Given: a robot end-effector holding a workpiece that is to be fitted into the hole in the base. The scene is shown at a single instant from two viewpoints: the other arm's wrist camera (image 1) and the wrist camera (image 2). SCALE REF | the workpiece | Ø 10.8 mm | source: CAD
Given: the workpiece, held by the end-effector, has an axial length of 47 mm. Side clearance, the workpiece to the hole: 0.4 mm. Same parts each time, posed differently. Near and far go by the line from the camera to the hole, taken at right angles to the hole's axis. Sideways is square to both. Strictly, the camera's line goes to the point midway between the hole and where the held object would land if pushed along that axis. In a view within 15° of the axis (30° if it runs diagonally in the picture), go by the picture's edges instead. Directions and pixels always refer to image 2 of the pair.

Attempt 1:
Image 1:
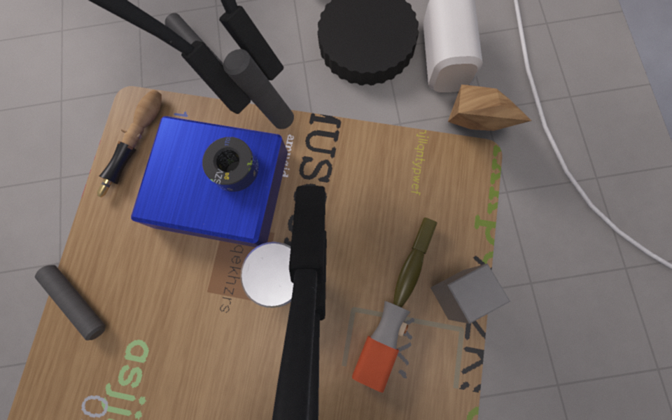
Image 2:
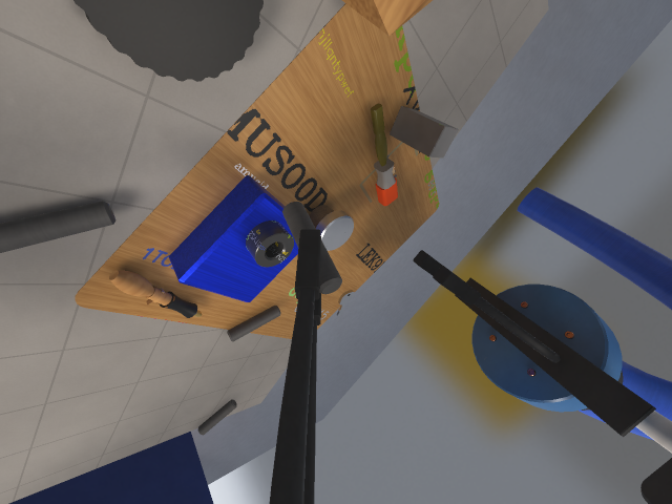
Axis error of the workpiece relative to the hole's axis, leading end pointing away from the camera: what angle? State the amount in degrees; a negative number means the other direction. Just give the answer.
-2

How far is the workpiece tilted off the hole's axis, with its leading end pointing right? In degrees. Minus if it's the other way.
13

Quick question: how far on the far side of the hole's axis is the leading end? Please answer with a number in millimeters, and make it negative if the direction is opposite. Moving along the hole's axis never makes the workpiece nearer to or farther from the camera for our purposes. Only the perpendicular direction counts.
-26

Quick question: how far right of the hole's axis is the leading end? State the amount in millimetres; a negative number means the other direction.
21
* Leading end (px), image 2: (292, 208)
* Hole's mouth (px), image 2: (275, 250)
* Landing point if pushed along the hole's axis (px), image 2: (285, 200)

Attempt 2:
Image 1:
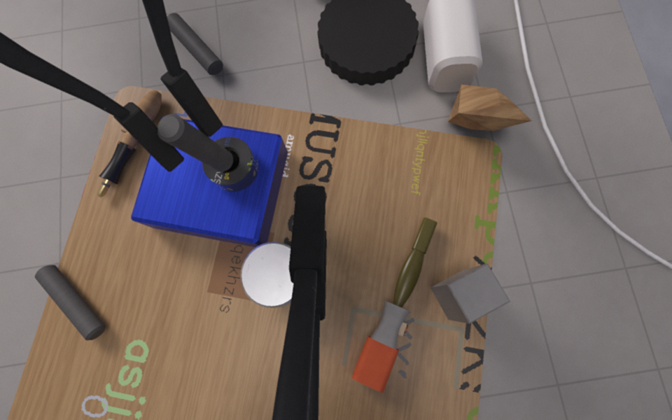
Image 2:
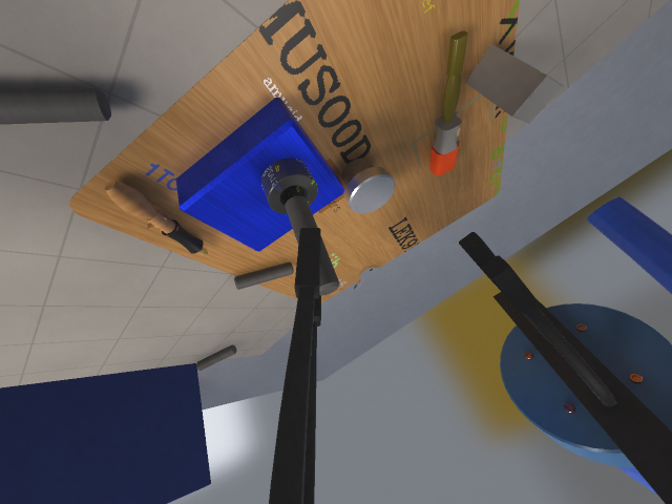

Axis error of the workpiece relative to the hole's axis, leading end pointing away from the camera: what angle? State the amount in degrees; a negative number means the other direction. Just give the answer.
-7

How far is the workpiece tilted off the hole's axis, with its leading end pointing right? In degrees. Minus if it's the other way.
3

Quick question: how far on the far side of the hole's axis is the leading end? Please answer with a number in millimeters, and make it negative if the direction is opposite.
2
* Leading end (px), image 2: (295, 201)
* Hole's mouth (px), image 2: (293, 196)
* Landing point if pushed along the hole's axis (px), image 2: (294, 198)
